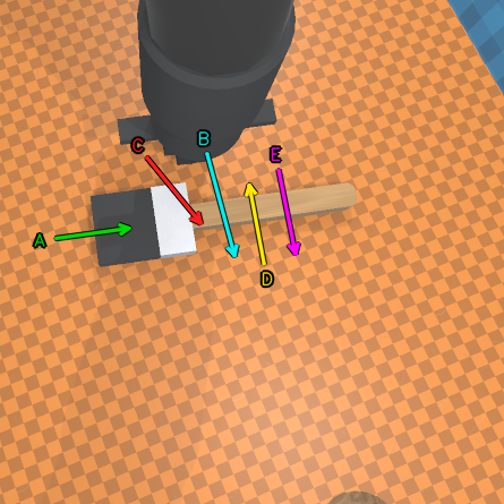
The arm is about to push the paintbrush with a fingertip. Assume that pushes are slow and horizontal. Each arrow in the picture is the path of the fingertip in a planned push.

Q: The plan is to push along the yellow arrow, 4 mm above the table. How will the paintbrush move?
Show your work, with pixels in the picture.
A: The push goes from [264, 263] to [249, 185].
In the picture, it goes mostly up.
The center of mass is at [194, 217].
The push's line passes right of the center of mass.
Pushing up, right of the center of mass, turns it counterclockwise.
Answer: It slides, and turns counterclockwise by about 20° (seen from above).
